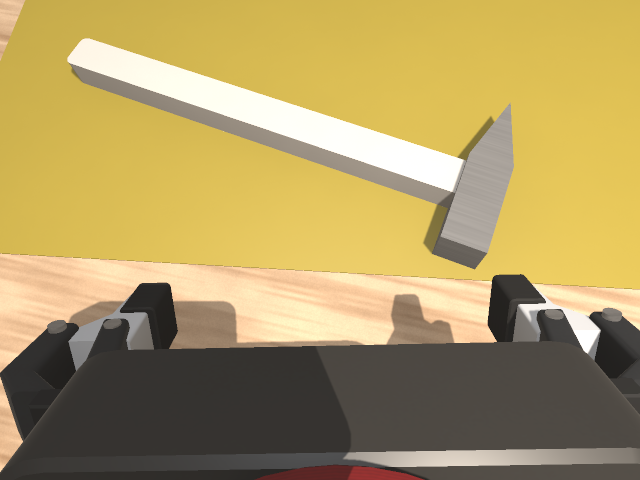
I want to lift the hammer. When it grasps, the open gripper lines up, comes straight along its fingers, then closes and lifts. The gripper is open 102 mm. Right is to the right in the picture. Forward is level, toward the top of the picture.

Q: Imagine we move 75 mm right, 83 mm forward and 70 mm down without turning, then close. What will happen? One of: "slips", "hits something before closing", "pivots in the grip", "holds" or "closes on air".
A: pivots in the grip

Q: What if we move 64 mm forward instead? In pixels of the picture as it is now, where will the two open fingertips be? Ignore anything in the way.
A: (194, 141) and (466, 133)

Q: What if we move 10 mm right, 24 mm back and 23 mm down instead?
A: (214, 391) and (507, 385)

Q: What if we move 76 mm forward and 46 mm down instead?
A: (222, 176) and (439, 170)

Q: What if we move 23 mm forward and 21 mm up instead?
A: (162, 218) and (499, 209)
